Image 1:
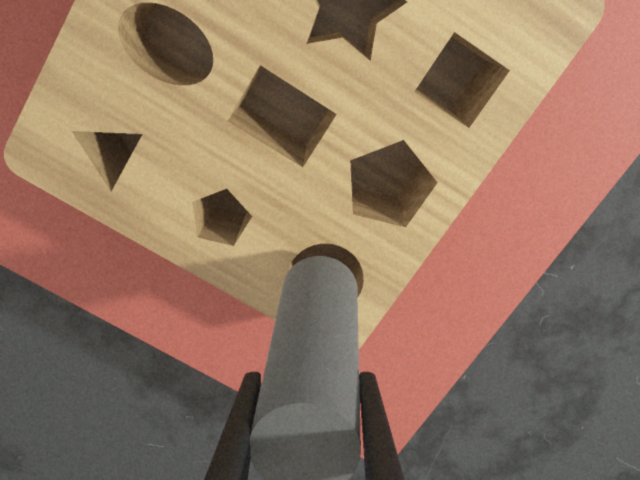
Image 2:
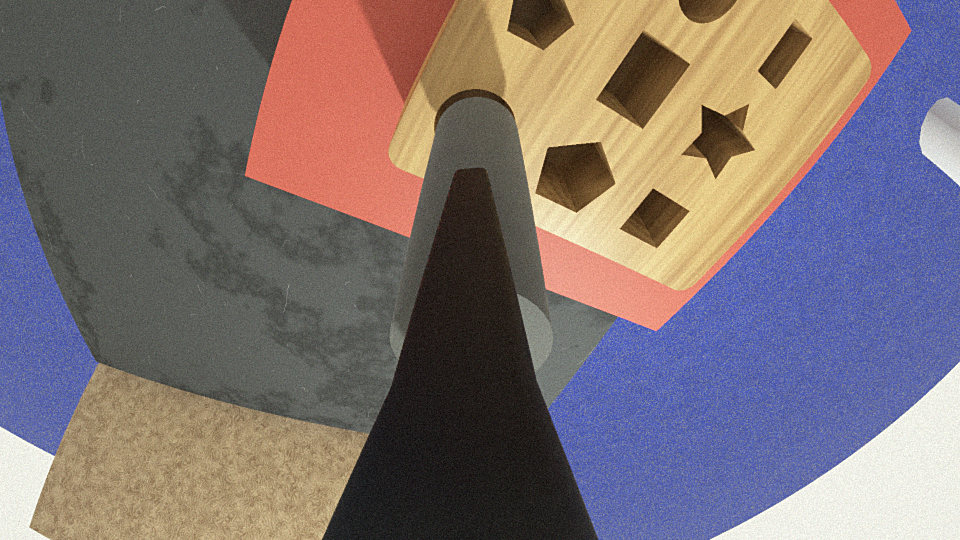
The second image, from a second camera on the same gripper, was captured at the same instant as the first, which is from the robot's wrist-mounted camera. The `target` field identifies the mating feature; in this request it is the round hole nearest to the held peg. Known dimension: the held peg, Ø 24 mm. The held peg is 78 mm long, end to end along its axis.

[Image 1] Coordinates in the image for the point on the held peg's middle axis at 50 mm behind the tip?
(311, 377)
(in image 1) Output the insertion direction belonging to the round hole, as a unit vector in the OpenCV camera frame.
[0.00, -0.34, 0.94]
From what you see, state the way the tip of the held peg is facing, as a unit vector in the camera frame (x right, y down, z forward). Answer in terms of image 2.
[0.01, -0.64, 0.77]
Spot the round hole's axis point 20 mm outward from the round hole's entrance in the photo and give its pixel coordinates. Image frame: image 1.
(325, 305)
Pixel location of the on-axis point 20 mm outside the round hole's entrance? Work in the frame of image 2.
(476, 155)
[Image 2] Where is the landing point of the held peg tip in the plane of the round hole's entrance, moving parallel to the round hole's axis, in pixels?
(476, 122)
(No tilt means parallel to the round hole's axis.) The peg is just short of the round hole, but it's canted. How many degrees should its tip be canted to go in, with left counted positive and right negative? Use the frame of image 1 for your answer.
+2°
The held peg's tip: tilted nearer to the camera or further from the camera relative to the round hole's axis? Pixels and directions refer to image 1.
Nearer
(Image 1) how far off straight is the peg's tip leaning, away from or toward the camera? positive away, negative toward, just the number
-2°
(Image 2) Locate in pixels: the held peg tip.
(477, 135)
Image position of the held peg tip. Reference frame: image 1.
(320, 290)
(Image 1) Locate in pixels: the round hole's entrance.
(325, 279)
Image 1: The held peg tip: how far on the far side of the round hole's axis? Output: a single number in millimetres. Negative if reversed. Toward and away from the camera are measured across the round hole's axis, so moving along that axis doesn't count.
-0.6
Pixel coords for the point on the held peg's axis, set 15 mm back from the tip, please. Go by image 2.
(476, 157)
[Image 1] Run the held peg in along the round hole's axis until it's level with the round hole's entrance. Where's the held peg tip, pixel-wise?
(320, 277)
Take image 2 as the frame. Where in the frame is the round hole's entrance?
(474, 127)
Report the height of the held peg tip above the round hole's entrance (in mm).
10.3 mm
